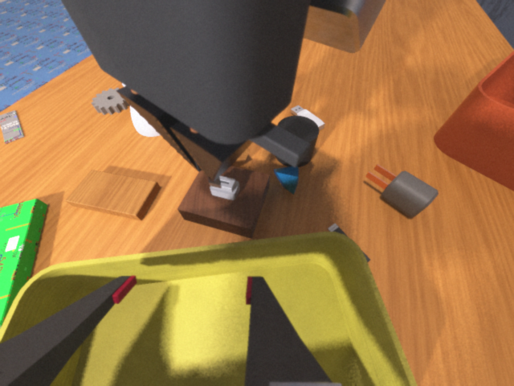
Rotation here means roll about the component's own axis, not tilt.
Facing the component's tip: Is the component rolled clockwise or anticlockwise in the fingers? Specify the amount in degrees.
24° clockwise
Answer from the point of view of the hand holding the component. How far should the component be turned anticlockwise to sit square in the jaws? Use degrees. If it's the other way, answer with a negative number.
-24
